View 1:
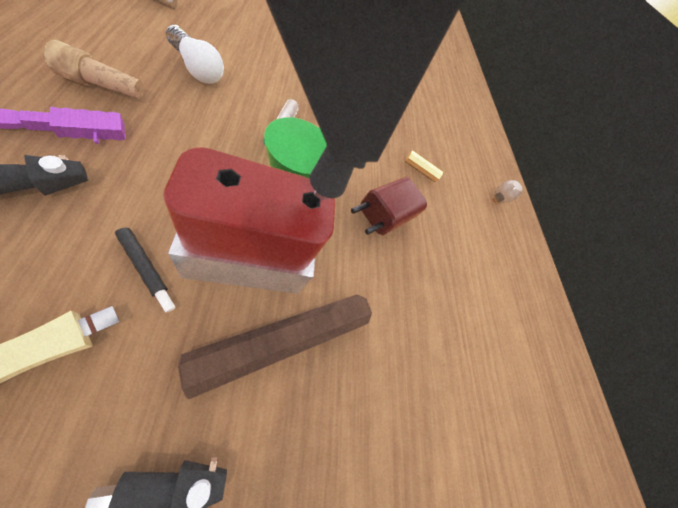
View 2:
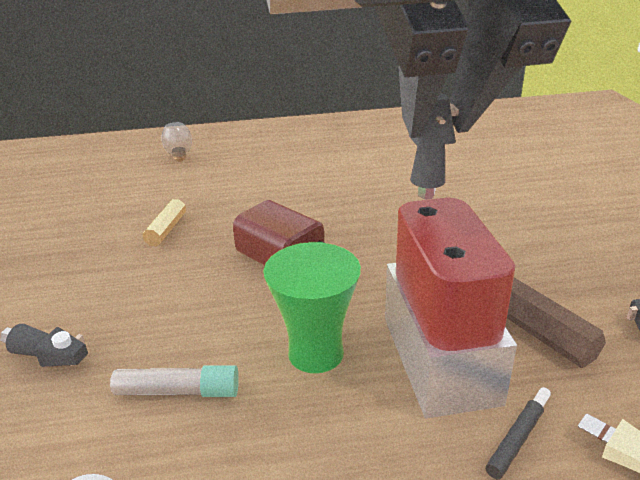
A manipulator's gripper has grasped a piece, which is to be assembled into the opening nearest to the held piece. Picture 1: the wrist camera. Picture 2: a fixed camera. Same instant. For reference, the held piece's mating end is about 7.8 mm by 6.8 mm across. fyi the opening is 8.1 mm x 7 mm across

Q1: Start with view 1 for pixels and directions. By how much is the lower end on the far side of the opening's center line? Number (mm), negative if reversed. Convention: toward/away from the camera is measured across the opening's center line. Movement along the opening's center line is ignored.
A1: 0.9
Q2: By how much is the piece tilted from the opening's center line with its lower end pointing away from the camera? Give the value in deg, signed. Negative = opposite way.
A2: 1.5
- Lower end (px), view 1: (322, 193)
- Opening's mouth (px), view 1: (311, 200)
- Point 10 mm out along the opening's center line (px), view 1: (318, 185)
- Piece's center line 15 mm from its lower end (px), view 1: (334, 168)
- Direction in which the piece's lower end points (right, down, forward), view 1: [-0.36, 0.39, 0.84]
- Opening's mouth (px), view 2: (427, 211)
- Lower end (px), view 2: (426, 195)
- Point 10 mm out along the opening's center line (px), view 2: (429, 190)
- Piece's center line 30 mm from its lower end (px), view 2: (432, 129)
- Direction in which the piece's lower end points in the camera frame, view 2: [0.01, 0.84, 0.54]
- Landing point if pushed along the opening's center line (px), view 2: (425, 208)
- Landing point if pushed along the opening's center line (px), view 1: (318, 201)
